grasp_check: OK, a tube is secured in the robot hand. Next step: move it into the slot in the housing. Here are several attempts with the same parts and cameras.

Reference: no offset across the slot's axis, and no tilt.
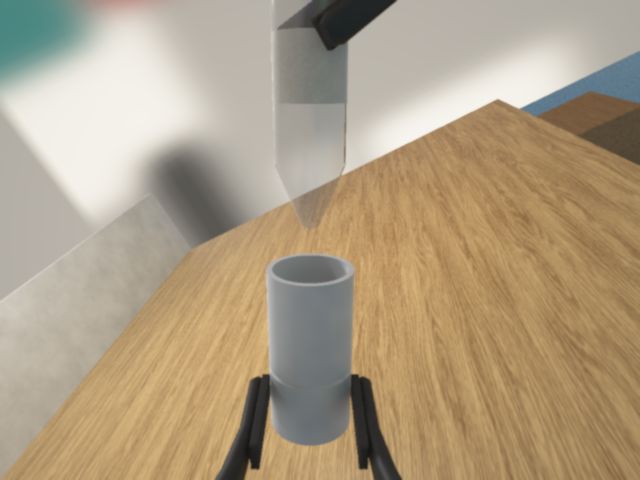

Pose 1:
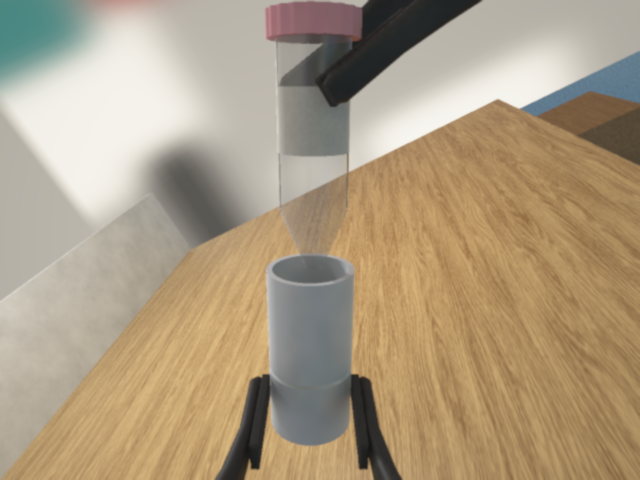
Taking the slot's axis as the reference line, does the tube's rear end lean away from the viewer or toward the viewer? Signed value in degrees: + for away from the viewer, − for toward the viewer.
-0.1

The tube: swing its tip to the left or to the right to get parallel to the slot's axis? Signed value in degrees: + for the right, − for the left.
-0.1

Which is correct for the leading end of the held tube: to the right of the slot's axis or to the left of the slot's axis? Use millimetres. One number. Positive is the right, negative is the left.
1
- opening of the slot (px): [310, 268]

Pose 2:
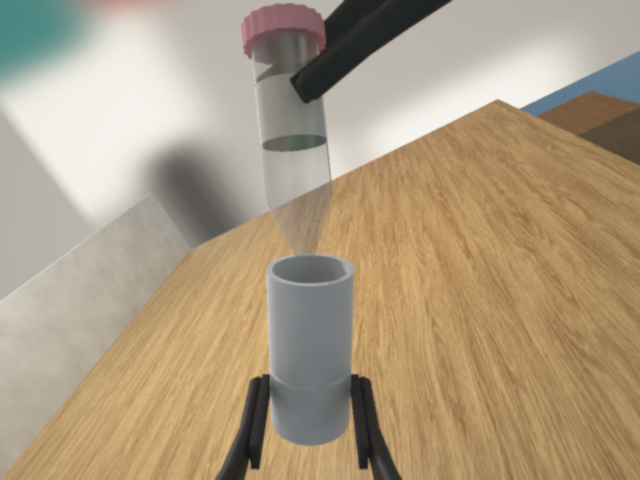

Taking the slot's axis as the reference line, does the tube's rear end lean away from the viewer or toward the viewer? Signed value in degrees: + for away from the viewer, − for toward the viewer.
19.6

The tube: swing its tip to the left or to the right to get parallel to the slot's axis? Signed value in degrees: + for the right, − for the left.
-5.5

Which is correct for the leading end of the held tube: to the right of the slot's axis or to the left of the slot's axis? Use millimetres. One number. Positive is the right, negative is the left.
-1
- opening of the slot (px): [310, 268]

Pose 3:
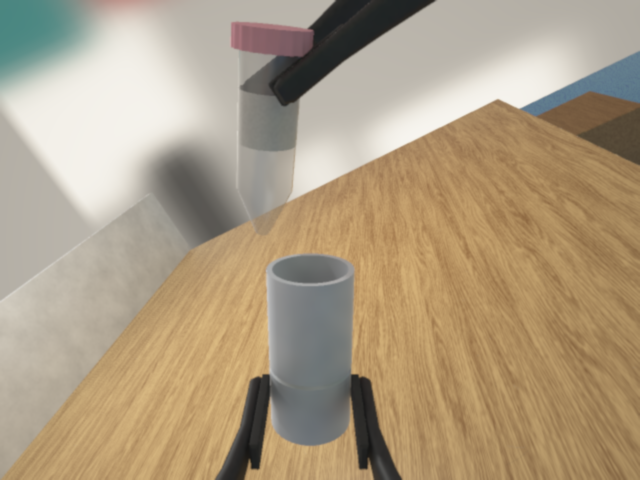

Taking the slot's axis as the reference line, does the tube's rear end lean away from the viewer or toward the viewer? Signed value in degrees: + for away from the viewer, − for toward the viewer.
-10.4

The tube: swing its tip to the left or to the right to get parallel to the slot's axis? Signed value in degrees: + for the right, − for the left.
4.8

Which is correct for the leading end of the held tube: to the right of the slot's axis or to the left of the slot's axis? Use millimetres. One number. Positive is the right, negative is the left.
-12
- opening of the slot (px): [310, 268]

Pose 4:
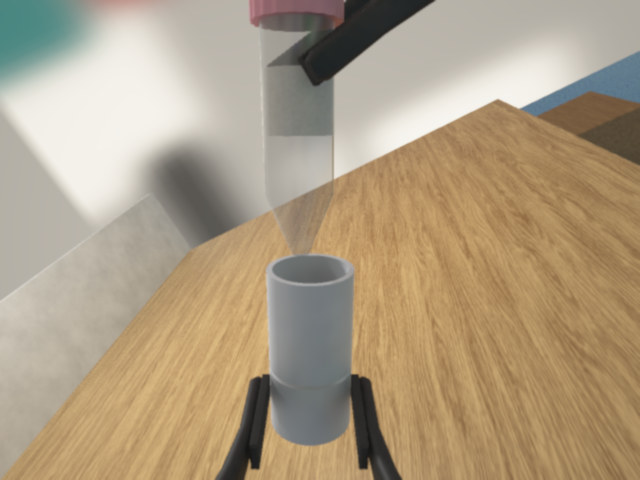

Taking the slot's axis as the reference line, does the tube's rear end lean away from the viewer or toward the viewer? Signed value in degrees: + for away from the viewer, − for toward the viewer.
3.7

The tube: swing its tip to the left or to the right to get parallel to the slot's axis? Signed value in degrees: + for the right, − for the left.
-0.4

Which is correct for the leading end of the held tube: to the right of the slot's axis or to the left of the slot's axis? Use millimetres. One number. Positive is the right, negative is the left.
-2
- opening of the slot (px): [310, 268]

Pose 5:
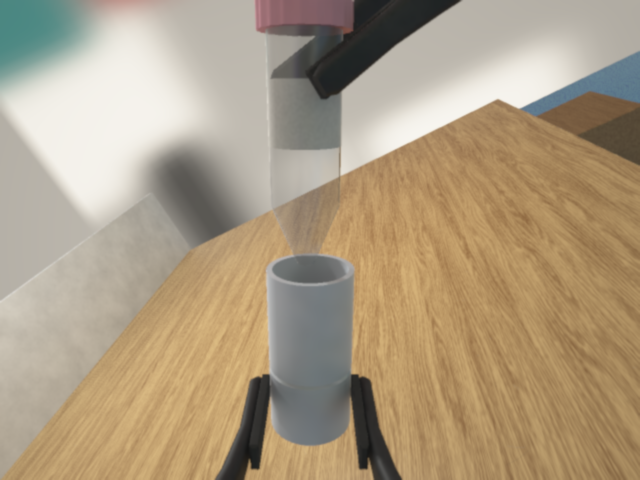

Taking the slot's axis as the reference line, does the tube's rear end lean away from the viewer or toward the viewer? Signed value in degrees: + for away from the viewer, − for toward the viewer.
-0.1

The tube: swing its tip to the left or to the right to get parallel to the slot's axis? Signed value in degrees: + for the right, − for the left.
0.0

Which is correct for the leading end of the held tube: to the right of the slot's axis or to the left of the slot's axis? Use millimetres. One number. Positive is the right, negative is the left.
-1
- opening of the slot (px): [310, 268]
